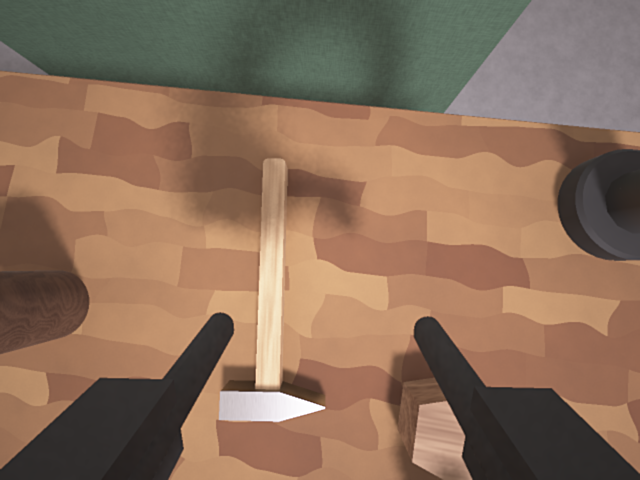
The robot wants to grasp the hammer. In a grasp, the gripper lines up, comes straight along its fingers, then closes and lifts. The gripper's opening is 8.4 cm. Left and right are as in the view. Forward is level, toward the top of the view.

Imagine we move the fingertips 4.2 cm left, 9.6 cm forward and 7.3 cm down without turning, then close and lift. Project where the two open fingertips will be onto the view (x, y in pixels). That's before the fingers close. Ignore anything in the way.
[214, 178] and [323, 179]

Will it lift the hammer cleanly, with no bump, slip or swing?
No.

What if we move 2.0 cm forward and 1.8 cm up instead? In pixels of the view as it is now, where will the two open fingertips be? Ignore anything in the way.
[221, 286] and [424, 289]

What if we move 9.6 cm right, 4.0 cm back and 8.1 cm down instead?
[396, 358] and [510, 360]

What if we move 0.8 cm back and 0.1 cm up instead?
[233, 343] and [414, 347]

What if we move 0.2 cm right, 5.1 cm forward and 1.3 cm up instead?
[233, 215] and [423, 218]

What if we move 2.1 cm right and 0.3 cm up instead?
[277, 328] and [461, 331]

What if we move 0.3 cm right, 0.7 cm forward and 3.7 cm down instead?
[258, 301] and [397, 304]

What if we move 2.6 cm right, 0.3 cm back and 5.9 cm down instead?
[300, 311] and [424, 314]
